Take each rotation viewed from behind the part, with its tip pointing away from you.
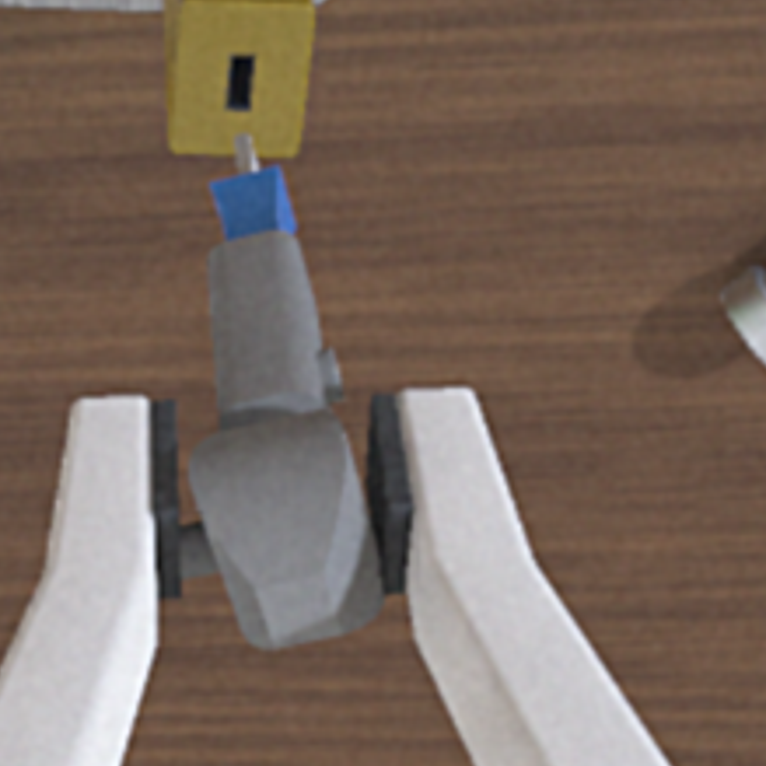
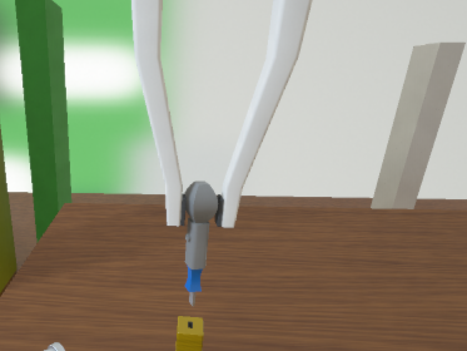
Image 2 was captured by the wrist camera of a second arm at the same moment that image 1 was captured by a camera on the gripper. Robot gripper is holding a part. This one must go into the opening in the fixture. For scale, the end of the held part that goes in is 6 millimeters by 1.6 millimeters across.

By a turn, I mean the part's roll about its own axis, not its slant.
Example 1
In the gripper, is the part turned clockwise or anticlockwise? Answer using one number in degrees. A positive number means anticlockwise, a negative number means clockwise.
14.4
